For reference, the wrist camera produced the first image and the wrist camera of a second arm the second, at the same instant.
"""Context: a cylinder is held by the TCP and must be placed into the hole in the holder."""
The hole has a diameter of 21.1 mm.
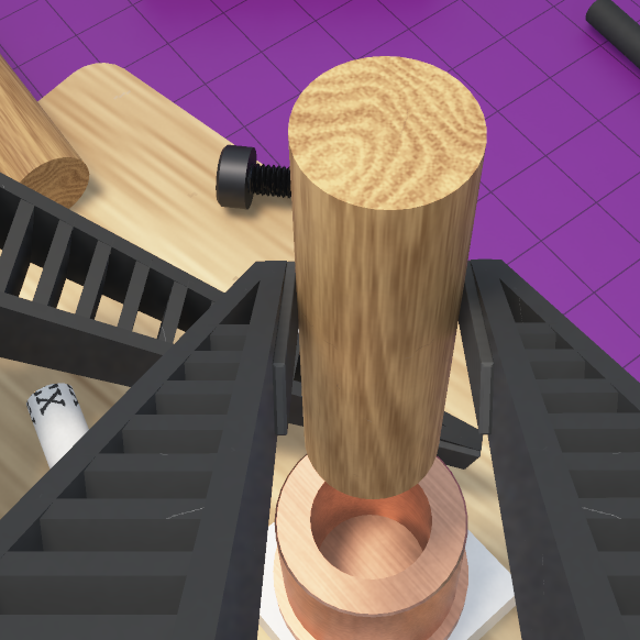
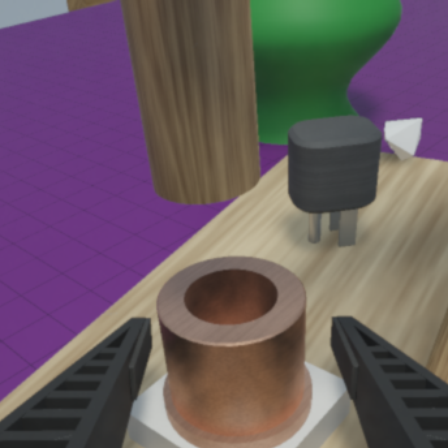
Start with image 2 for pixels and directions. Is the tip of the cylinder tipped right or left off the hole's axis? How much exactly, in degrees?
Right, 1.7°
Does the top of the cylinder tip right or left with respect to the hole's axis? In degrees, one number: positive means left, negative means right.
+1.7
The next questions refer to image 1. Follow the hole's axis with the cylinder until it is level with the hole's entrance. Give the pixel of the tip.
[371, 501]
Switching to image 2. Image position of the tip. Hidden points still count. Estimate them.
[206, 179]
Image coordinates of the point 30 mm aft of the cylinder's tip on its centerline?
[186, 10]
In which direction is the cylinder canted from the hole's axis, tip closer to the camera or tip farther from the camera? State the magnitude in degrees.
Closer, 0.9°
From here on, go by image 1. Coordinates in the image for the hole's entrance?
[371, 518]
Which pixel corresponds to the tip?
[371, 435]
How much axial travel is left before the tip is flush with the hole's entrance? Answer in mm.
28.3 mm
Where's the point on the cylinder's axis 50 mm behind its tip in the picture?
[380, 257]
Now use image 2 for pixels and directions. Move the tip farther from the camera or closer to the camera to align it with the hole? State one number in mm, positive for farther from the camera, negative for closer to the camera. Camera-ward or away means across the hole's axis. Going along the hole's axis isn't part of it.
+0.3
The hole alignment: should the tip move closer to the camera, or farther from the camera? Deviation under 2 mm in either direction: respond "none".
none
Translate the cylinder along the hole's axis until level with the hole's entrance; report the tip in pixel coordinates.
[217, 297]
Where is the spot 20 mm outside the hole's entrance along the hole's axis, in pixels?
[225, 215]
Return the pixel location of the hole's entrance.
[230, 295]
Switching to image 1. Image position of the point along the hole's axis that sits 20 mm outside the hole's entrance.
[371, 474]
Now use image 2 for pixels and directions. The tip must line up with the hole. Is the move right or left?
Right
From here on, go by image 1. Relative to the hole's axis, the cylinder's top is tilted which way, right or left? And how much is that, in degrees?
Right, 1.1°
